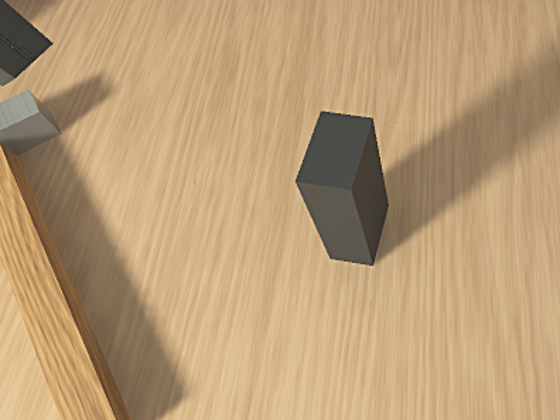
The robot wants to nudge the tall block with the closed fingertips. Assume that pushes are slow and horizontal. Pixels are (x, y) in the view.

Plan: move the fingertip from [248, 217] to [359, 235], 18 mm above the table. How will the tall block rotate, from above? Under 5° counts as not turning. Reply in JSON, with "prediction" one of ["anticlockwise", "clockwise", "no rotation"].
{"prediction": "anticlockwise"}
